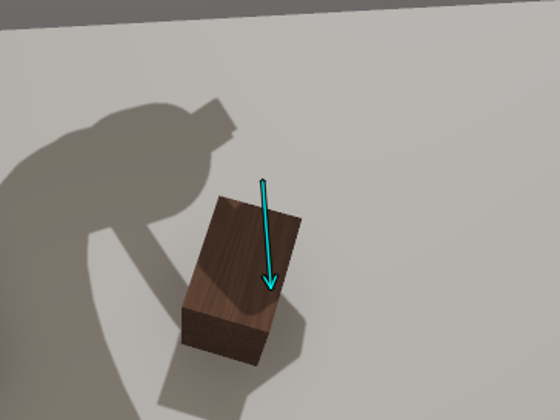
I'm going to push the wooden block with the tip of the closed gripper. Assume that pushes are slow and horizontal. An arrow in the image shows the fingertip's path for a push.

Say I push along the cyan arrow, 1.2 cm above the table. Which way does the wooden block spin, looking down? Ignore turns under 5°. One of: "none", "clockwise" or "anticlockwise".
clockwise
